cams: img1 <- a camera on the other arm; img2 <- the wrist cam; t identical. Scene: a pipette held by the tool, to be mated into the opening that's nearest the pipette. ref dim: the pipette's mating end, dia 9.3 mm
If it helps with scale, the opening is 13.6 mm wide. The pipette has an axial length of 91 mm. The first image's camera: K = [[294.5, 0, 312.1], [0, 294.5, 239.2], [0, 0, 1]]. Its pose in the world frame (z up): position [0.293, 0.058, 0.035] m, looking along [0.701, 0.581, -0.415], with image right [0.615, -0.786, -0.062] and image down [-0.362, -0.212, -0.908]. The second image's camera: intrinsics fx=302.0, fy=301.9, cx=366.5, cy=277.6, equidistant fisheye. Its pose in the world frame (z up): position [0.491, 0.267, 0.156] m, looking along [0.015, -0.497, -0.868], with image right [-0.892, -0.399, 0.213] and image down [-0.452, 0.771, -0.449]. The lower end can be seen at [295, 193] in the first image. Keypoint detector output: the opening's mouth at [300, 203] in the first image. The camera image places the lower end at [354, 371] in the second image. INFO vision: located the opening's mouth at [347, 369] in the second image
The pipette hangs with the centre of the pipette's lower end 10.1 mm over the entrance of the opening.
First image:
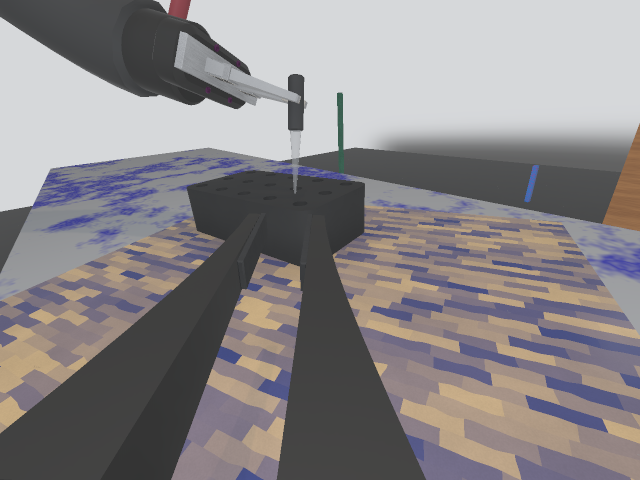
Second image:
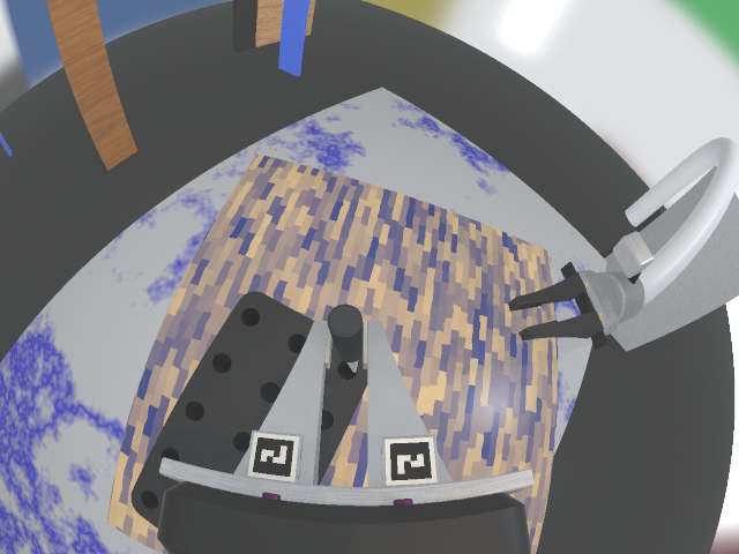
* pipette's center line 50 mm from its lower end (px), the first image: [295, 131]
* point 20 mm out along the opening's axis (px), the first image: [298, 181]
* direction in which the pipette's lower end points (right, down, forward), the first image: [-0.02, 0.97, 0.23]
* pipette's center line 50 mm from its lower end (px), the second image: [350, 350]
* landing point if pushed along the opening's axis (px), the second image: [352, 374]
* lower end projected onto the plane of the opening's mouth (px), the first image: [296, 204]
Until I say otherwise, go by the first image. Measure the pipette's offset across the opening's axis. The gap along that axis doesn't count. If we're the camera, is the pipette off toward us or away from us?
toward us
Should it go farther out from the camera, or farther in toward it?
Farther out from the camera, 1.8 mm.
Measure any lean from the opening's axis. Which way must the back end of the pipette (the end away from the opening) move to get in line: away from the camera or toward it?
Toward it
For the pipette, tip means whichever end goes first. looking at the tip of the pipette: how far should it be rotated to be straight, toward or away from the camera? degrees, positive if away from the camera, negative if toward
+11.1°
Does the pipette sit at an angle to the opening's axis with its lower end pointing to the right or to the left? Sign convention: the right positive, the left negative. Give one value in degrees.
-5.6
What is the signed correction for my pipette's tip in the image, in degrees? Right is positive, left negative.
5.6°
